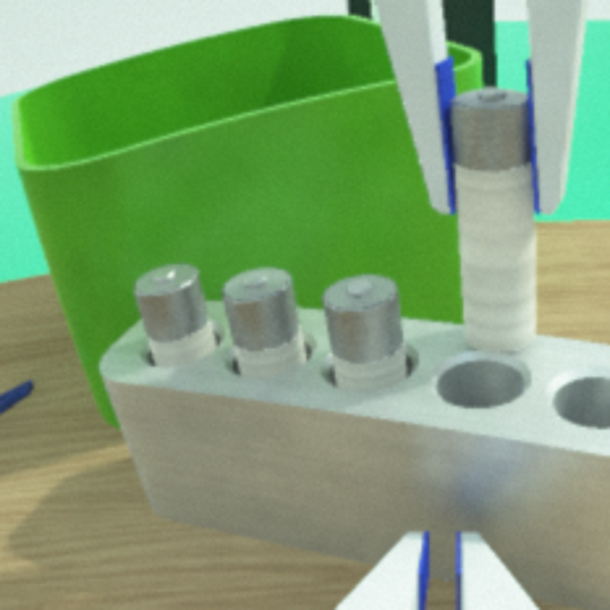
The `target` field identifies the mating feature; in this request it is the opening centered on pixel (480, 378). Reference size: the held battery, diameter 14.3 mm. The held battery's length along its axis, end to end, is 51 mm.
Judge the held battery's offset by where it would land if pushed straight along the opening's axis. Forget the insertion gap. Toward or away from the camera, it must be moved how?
Toward the camera

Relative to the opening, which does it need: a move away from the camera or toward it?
toward

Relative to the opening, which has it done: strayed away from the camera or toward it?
away

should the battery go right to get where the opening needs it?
no

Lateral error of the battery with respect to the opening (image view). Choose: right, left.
Right
